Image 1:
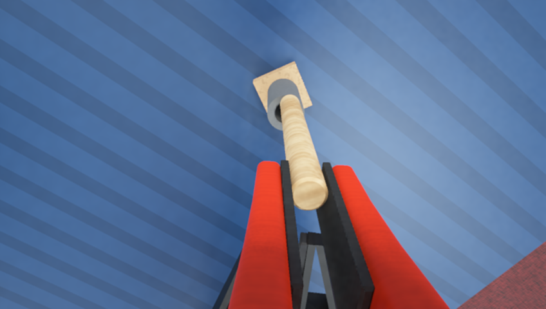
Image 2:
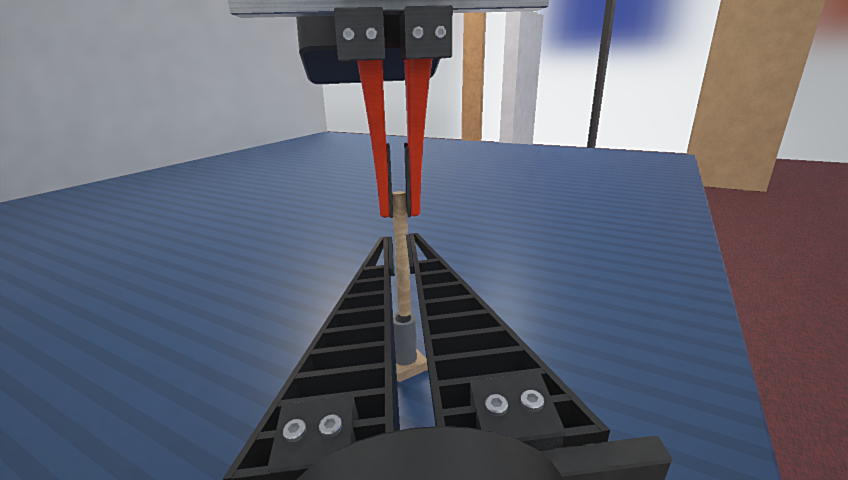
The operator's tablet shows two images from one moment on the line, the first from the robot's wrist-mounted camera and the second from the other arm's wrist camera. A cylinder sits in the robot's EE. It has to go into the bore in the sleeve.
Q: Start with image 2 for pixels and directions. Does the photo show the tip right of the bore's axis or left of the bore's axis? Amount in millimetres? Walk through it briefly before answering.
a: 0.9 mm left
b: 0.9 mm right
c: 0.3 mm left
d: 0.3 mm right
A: Tip at (404, 313), bore at (403, 318)
Gap along the axis ≈ 0.2 mm
Pushed straight in, it lands at (404, 314)
Its miss has a component of 1.8 px right
Scale that way ≈ 1.93 px/mm
Offset = 1.8 / 1.93 = 0.9 mm
Answer: b
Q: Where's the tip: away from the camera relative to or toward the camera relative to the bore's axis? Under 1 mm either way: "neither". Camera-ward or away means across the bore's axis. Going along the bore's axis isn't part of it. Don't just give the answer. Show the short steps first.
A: Image 2: tip at (404, 313), bore at (403, 318)
Image 1: tip at (289, 103), bore at (285, 113)
Let g be the gap along the axis, d the offset away from image 2's camera, and s the offset to the right in image 2
s ≈ 0.9 mm
In image 2 it looks 2.2 mm out along the axis: 0.84 g + 0.55 d = 2.2
In image 1 it looks -3.0 mm out along the axis: 0.32 g - 0.92 d + 0.23 s = -3.0
Solving: g = 0.3 mm, d = 3.6 mm
Answer: Away
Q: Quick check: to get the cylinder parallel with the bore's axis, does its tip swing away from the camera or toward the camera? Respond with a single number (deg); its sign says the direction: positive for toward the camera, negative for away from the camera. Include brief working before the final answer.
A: Tip at (404, 313)
50 mm back along its center line: (400, 222)
If it were straight, that would be at (401, 223)
The difference has a component of 1.9 px away from the camera
At about 0.72 px/mm, that's 1.9 / 0.72 = 2.6 mm
Its back end leans asin(2.6 / 50) = 3° that way, so its tip points toward the camera
Answer: -3
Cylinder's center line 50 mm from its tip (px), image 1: (302, 162)
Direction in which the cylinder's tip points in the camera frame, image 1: [-0.01, -0.37, 0.93]
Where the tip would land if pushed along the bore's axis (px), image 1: (289, 103)
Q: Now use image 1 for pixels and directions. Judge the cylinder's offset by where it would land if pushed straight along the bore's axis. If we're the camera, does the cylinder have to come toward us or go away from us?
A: away from us
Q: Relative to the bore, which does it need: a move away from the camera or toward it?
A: away
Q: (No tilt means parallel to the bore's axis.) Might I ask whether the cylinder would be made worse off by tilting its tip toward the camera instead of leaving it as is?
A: No
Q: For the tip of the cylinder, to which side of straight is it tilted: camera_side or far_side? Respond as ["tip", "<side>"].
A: ["tip", "far_side"]
